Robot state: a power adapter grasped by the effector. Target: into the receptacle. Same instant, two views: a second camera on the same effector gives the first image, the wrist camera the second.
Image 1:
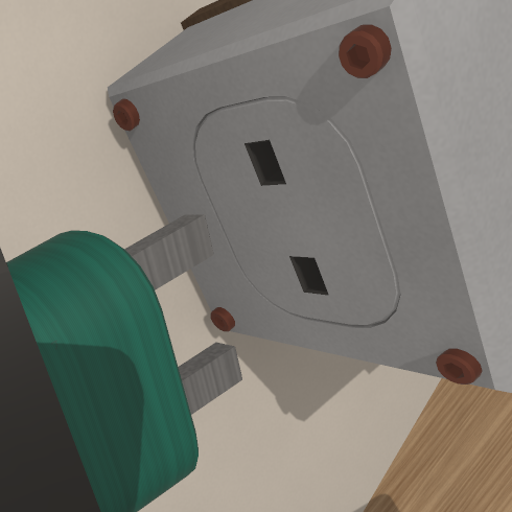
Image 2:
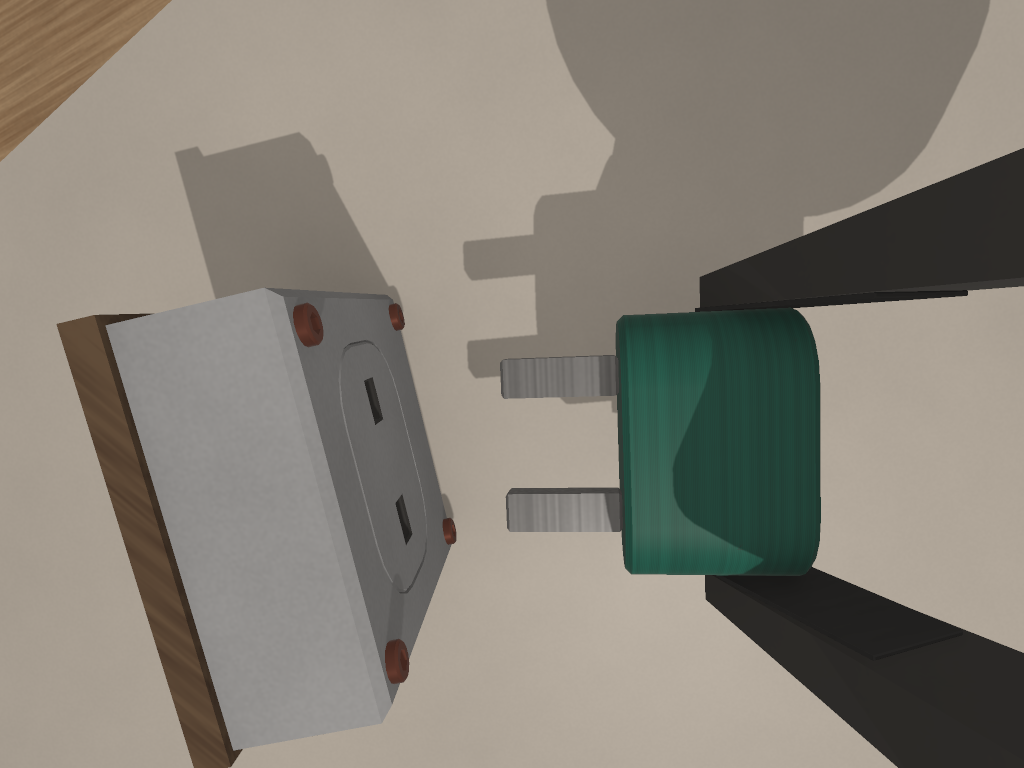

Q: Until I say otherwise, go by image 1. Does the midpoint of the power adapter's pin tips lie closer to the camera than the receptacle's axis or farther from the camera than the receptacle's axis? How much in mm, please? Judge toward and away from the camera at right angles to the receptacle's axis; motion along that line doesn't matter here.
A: closer, 5.1 mm

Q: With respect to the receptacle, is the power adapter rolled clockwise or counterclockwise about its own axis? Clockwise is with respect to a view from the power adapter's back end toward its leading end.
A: clockwise

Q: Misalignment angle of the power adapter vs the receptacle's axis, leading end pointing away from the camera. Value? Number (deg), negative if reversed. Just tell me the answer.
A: 9

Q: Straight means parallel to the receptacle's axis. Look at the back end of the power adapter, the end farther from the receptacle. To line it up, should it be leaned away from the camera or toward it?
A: Away

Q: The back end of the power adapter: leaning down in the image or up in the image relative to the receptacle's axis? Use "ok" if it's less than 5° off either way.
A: up

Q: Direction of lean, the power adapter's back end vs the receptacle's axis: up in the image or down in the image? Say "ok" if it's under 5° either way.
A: up

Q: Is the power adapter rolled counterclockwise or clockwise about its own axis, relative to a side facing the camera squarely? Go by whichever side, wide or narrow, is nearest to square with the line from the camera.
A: clockwise
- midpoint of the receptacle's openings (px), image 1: [287, 221]
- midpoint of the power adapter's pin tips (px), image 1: [217, 299]
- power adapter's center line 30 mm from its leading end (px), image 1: [66, 393]
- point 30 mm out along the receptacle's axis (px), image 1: [155, 329]
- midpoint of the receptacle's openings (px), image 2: [389, 460]
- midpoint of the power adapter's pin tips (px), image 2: [504, 444]
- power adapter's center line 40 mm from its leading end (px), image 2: [756, 440]
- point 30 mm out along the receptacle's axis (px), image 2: [555, 425]
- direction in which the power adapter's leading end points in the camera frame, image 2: [-0.99, 0.03, 0.14]
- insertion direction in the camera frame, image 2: [-0.97, 0.21, 0.07]
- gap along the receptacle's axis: 21.3 mm
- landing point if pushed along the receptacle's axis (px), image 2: [381, 470]
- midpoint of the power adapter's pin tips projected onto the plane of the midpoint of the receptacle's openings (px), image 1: [314, 219]

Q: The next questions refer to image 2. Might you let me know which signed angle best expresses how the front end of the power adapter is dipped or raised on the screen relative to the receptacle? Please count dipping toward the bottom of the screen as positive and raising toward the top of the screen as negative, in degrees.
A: -11°
